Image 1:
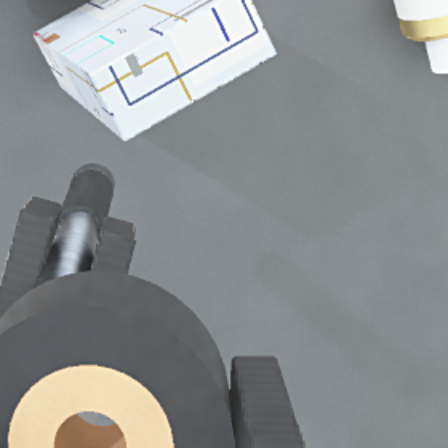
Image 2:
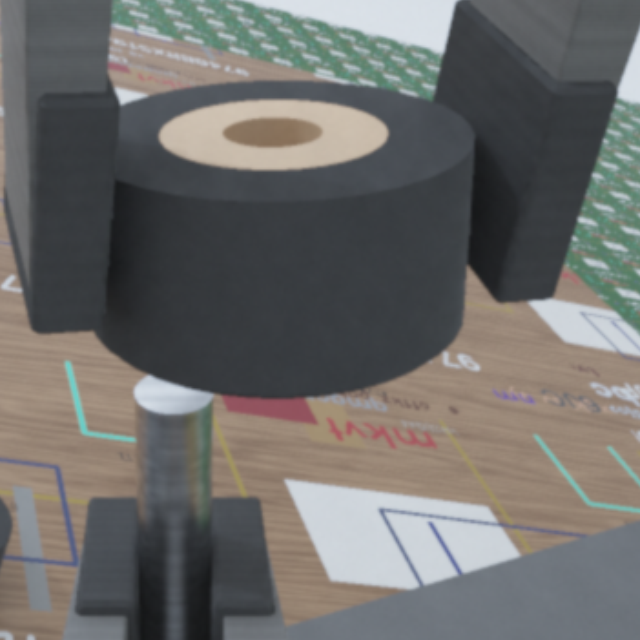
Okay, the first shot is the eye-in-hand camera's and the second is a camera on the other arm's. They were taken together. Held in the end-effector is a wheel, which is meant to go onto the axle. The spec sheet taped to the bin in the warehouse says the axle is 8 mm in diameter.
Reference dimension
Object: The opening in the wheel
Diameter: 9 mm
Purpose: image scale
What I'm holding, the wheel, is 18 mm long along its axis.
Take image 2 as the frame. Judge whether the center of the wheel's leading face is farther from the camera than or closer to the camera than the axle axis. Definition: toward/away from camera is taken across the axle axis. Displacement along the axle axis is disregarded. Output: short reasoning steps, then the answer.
Image 2: leading end at (273, 310), axle at (173, 391)
Image 1: leading end at (101, 394), axle at (48, 329)
Let g be the gap along the axis, d the offset away from image 2's camera, and s the offset to the right in image 2
s ≈ 9.6 mm
In image 2 it looks 7.7 mm out along the axis: 0.84 g + 0.54 d - 0.02 s = 7.7
In image 1 it looks 6.2 mm out along the axis: 0.37 g - 0.93 d + 0.01 s = 6.2
Solving: g = 10.8 mm, d = -2.3 mm
=> closer
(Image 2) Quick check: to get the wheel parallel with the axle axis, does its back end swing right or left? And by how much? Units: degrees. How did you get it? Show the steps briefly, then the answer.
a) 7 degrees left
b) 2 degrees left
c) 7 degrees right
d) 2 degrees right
Leading end at (273, 310)
10 mm back along its center line: (272, 212)
If it were straight, that would be at (276, 214)
The difference has a component of 3.7 px left
At about 10.97 px/mm, that's 3.7 / 10.97 = 0.3 mm
Its back end leans asin(0.3 / 10) = 2° that way, so its leading end points right
=> d
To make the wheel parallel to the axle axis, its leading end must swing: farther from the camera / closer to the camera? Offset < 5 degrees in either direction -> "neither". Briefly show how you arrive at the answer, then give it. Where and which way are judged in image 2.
If it were straight, the wheel would be seen about 61° from end-on
It's seen about 64° from end-on
Its back end leans 64 - 61 = 3° farther from the camera, so its leading end points closer to the camera
=> neither
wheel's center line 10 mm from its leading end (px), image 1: (95, 422)
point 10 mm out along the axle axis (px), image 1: (41, 355)
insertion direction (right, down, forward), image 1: [0.09, -0.12, 0.99]
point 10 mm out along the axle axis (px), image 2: (173, 304)
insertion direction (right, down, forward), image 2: [0.01, 0.90, 0.43]
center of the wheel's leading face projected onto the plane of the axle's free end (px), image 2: (270, 406)
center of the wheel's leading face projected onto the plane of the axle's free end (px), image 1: (106, 363)
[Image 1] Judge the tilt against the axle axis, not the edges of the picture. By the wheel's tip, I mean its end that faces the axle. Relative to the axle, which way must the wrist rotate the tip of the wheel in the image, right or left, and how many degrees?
Left, 2 degrees
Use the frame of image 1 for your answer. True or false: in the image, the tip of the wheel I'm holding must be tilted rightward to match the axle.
False
